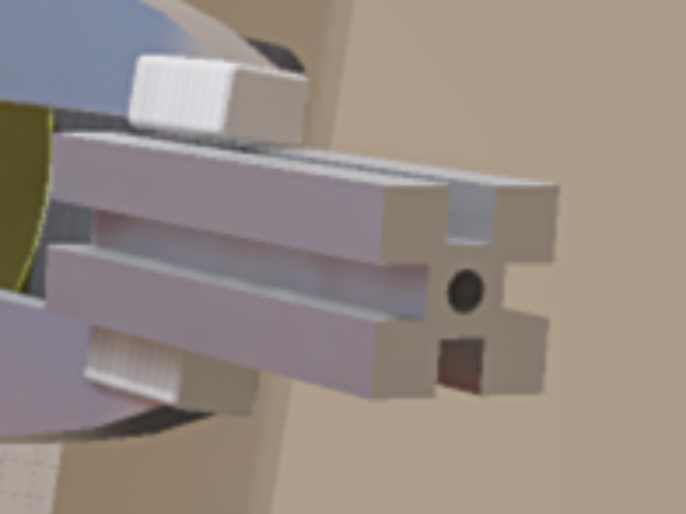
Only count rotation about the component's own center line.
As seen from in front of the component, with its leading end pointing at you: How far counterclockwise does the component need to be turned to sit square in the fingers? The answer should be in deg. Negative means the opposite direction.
-8
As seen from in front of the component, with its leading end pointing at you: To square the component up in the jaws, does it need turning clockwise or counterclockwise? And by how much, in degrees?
8 degrees clockwise
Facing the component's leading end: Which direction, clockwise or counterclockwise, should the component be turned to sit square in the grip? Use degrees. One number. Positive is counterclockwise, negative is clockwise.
-8
